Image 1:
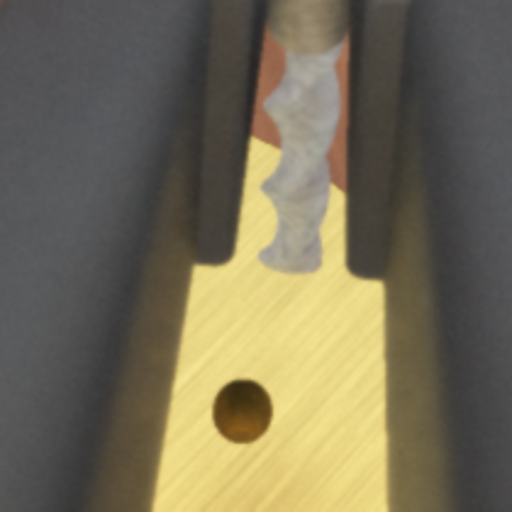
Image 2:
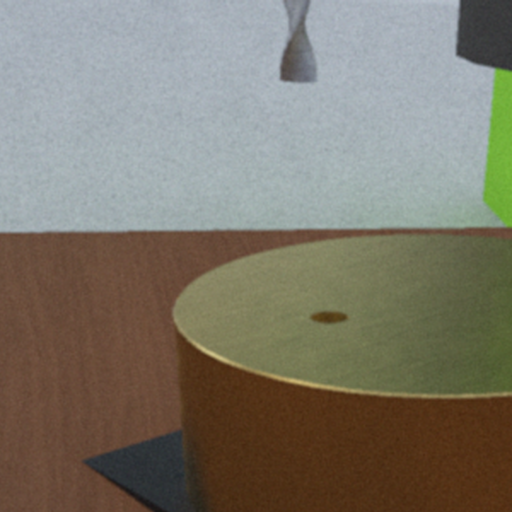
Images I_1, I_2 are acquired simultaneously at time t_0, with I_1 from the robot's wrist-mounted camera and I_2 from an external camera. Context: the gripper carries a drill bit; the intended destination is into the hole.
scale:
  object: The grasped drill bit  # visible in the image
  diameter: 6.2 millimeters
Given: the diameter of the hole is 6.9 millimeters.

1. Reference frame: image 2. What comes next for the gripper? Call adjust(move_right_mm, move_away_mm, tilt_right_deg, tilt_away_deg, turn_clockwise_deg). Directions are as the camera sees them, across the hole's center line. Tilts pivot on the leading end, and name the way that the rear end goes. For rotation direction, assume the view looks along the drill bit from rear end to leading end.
adjust(4.3, 1.2, 0, 1, 0)
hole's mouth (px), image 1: (242, 410)
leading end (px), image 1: (289, 259)
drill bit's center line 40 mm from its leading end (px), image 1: (305, 54)
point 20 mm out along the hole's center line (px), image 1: (243, 351)
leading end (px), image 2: (298, 81)
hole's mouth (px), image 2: (329, 317)
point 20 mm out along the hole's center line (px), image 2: (327, 206)
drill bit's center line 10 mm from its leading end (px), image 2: (296, 17)
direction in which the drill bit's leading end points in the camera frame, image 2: [-0.01, 0.90, 0.44]
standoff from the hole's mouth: 41.0 mm
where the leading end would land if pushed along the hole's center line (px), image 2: (305, 319)
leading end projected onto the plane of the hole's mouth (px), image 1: (279, 395)
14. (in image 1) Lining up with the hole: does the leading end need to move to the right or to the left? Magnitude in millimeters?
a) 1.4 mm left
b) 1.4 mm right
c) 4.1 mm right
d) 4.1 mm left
d
